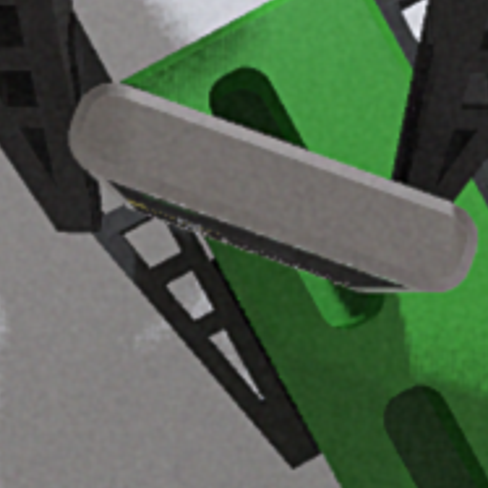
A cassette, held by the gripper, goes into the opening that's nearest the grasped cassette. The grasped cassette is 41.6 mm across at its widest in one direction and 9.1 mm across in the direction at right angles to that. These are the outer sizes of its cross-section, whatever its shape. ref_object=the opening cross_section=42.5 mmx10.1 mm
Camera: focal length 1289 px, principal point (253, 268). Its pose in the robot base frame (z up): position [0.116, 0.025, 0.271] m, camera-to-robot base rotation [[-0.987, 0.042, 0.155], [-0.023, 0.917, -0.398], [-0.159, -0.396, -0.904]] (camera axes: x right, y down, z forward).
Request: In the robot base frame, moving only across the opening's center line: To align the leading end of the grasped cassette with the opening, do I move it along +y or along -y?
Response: -y

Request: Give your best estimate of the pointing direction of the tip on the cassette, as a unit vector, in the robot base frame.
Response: [0.19, -0.38, -0.91]

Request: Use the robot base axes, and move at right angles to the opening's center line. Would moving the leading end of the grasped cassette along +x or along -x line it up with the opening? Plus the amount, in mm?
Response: 6.3 mm -x

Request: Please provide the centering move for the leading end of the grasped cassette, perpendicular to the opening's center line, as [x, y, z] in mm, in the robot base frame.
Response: [-6.3, -3.5, 0.2]

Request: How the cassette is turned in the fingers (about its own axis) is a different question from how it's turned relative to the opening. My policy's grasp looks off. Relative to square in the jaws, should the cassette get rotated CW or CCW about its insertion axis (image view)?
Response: CCW

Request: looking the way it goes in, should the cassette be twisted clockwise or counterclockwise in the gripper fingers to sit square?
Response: counterclockwise

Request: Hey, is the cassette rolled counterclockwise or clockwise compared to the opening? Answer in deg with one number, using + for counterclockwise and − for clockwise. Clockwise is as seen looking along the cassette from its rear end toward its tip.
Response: 42

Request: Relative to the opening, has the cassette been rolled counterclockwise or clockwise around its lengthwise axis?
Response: Counterclockwise

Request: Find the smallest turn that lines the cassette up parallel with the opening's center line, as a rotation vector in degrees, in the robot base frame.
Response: [0, 0, 0]

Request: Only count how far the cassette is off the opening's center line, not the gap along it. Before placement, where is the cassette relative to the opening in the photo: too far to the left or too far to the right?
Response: It's too far to the left.

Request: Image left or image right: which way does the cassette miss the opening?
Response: Image left

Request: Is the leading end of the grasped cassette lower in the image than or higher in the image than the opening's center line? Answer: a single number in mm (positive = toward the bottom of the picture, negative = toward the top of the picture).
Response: 3.6
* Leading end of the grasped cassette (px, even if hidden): (254, 221)
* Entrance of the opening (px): (296, 198)
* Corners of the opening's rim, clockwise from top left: (198, 88), (257, 56), (394, 307), (335, 340)
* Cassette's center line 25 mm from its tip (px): (260, 210)
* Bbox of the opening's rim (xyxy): [198, 56, 394, 340]
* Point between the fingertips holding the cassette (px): (244, 218)
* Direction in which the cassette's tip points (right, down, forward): [-0.03, 0.02, 1.00]

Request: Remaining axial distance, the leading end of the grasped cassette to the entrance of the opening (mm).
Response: Hard to tell from nearly end-on: roughly 0 to 16 mm. A side view would help.
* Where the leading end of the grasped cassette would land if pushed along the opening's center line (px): (254, 222)
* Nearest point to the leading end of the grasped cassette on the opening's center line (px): (298, 196)
